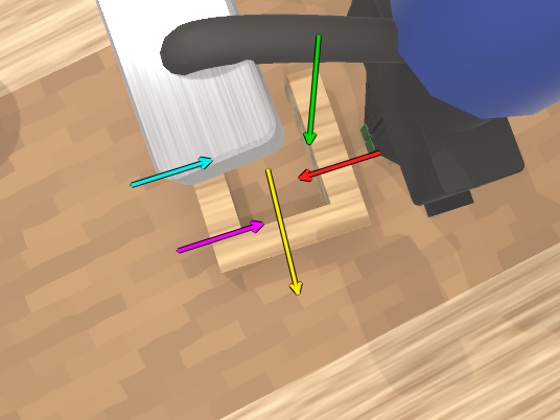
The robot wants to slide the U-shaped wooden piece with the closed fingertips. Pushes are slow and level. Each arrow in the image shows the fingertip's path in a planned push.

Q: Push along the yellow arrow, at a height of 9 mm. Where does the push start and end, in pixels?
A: From (268, 170) to (297, 292)

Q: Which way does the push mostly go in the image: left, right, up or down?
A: down

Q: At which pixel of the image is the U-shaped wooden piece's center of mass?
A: (273, 184)

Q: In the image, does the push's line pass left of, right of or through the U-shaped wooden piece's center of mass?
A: Through it

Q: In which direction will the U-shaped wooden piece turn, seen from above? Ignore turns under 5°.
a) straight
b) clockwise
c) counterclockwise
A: a
